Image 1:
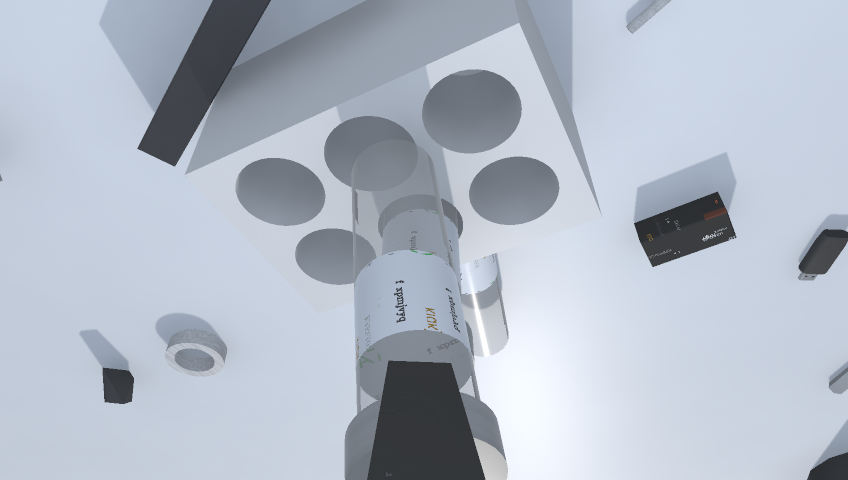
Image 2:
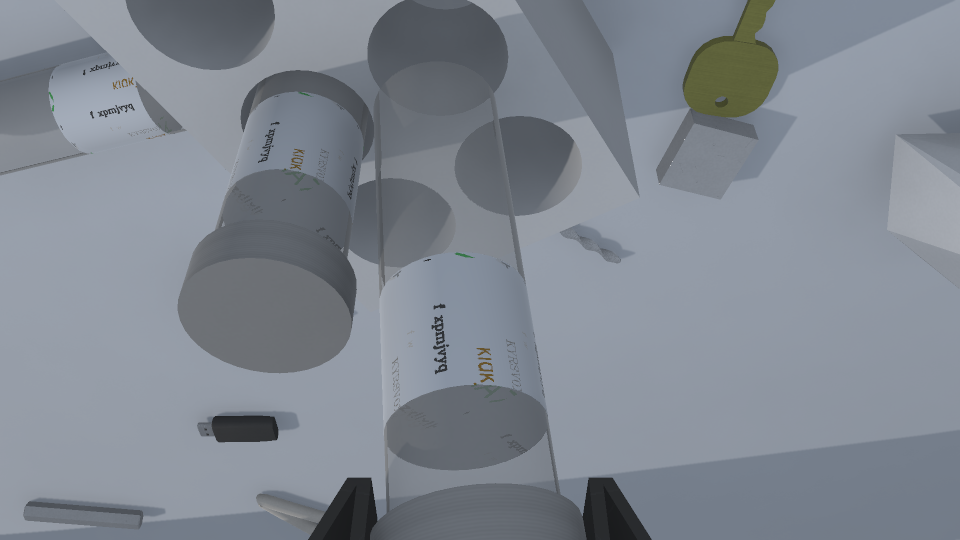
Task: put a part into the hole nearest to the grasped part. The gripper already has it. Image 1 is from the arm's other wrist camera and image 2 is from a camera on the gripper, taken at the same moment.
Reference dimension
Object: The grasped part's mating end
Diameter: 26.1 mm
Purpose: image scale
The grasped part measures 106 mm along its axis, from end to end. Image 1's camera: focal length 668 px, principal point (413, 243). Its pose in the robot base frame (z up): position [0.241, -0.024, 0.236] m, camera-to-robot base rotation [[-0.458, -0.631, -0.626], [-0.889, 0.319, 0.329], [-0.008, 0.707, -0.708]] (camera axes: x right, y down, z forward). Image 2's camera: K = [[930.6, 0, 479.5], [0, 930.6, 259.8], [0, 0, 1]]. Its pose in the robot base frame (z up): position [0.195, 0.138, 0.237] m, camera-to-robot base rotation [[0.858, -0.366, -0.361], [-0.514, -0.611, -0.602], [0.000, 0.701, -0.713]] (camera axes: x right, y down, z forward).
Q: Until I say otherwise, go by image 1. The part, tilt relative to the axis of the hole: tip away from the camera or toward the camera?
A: Away

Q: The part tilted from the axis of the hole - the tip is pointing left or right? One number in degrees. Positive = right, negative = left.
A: -5

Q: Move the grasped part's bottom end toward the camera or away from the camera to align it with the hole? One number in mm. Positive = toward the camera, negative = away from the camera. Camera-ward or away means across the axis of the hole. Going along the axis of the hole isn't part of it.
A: 0

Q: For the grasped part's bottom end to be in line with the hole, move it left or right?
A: Left

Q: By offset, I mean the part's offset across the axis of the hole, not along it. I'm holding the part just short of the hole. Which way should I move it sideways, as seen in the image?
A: Left.
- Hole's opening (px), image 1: (371, 155)
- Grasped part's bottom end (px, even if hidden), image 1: (393, 174)
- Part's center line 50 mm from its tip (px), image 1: (405, 283)
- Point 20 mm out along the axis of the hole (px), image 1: (367, 196)
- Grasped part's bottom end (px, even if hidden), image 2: (434, 108)
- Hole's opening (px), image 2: (437, 58)
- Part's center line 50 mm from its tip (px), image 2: (452, 290)
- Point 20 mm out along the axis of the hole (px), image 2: (434, 113)
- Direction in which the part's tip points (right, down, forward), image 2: [-0.10, -0.76, 0.65]
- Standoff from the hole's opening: 8 mm
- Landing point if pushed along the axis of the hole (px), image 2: (436, 87)
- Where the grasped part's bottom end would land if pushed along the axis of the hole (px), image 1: (394, 158)

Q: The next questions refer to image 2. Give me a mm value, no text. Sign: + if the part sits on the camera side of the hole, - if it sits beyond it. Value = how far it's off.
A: -7

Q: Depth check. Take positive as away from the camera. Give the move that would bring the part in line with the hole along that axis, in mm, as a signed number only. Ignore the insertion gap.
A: -7
